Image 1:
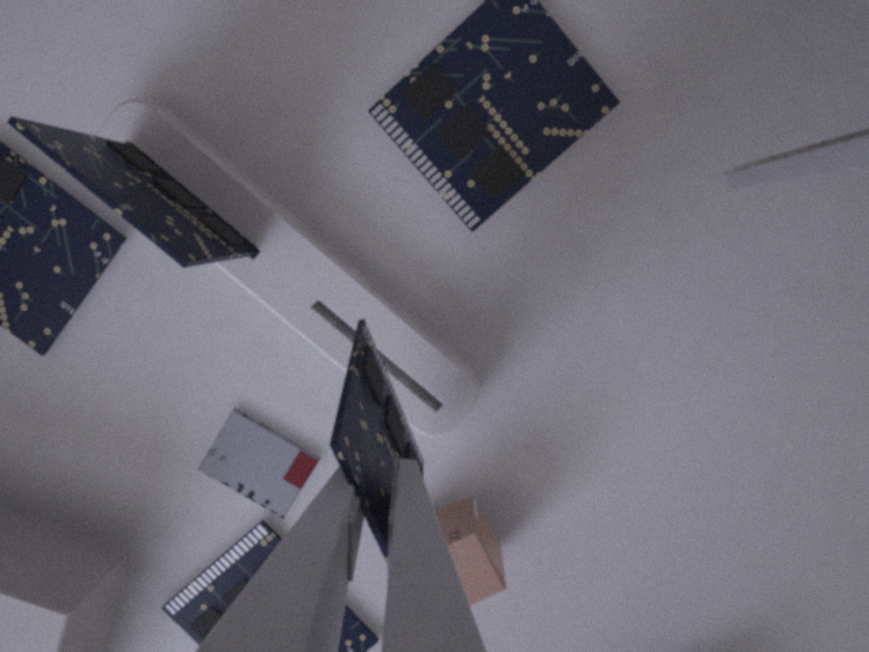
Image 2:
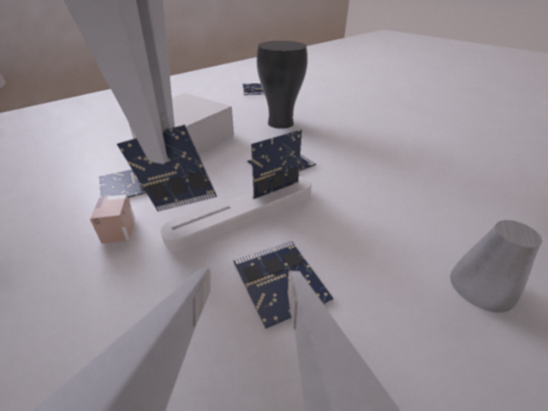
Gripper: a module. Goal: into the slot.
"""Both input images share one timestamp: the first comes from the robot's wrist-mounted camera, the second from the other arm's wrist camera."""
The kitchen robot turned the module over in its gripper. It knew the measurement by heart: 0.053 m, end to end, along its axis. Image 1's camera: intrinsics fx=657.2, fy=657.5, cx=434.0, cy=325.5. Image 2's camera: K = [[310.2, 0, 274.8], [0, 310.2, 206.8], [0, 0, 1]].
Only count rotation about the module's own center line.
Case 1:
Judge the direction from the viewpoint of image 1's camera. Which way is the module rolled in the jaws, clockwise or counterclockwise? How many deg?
Counterclockwise, 21.4 deg
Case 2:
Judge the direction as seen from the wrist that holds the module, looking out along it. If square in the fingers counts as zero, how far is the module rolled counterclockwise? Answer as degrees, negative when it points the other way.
21.4
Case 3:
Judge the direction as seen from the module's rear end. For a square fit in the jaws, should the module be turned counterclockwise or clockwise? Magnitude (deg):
Clockwise, 21.4 deg
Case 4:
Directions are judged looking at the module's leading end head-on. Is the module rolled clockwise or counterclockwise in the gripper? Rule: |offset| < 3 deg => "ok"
Clockwise
